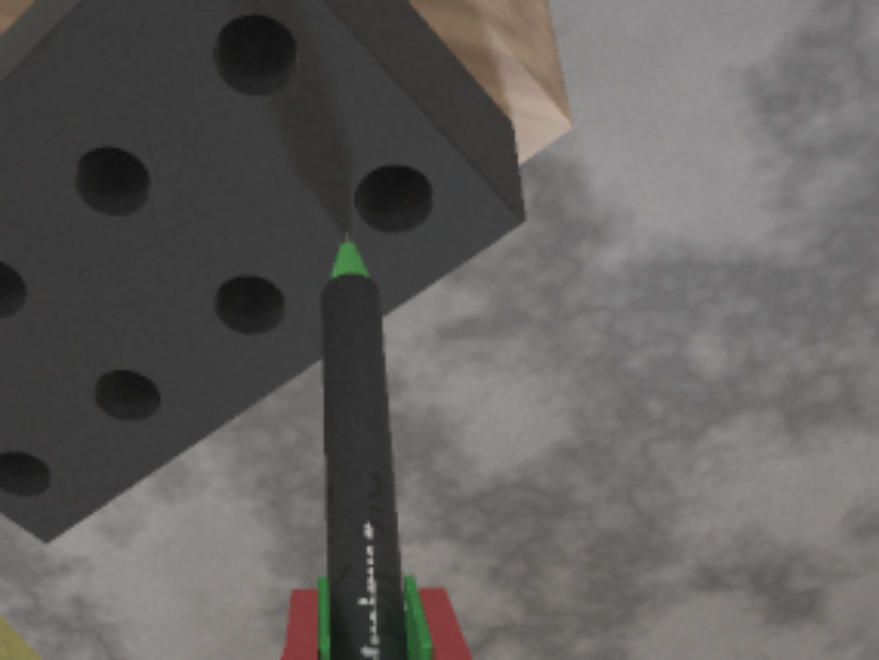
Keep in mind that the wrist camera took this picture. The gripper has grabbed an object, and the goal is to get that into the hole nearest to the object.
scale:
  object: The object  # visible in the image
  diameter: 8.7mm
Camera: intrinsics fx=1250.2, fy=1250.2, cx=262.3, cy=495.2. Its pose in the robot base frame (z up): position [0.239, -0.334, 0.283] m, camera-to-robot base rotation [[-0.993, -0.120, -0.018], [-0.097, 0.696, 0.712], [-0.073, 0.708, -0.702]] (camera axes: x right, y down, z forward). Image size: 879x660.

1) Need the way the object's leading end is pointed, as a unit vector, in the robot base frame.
[0.06, 0.00, -1.00]
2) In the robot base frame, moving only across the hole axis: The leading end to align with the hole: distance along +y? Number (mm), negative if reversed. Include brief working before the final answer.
Move right ≈ 7.0 mm, along [-0.99, -0.14, 0.00]
Move to the far side ≈ -6.1 mm, along [-0.14, 0.99, 0.00]
y: 7.0 × -0.14 + -6.1 × 0.99 = -7.0 mm
So: -7.0
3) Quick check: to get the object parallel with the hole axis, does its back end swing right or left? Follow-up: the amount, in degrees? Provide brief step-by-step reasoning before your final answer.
Leading end at [347, 234]
50 mm back along its center line: [358, 457]
If it were straight, that would be at [337, 454]
The difference has a component of 21.4 px right
At about 7.86 px/mm, that's 21.4 / 7.86 = 2.7 mm
Its back end leans asin(2.7 / 50) = 3° that way, so its leading end points left
So: 3° left
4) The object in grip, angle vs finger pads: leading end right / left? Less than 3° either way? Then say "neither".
neither
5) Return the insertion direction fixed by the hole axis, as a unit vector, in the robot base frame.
[0.00, 0.00, -1.00]
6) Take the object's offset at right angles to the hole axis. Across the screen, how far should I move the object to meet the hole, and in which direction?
7.0 mm to the right
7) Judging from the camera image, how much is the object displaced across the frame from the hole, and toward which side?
7.0 mm toward the left
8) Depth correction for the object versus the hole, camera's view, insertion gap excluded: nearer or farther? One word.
nearer
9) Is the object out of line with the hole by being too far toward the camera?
No
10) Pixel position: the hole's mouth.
[394, 199]
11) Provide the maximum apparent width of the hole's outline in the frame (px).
79
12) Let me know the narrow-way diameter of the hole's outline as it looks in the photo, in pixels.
68
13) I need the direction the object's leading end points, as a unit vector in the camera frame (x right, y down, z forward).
[0.02, -0.72, 0.70]
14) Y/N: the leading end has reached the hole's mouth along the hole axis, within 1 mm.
yes
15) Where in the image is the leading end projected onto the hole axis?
[394, 200]
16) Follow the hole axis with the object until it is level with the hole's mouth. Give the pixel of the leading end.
[347, 234]
